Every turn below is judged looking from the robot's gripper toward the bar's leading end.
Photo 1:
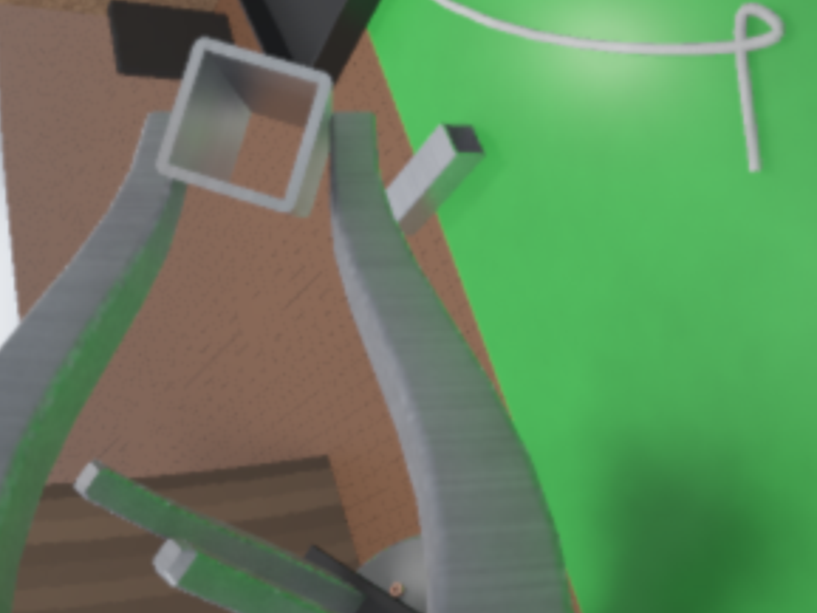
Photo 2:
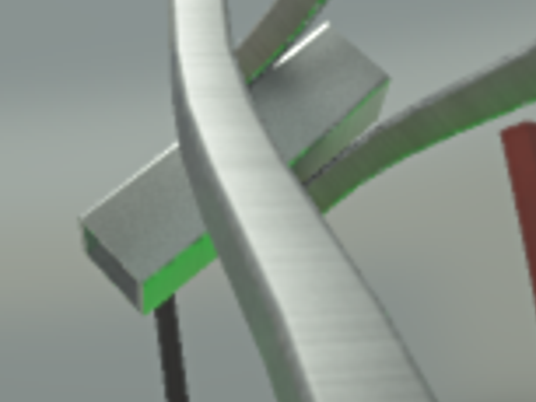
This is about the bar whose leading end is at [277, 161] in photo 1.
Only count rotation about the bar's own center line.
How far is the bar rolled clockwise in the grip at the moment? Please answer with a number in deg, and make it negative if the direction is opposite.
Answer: 17
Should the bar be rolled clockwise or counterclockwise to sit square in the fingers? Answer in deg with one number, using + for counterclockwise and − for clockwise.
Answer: 17
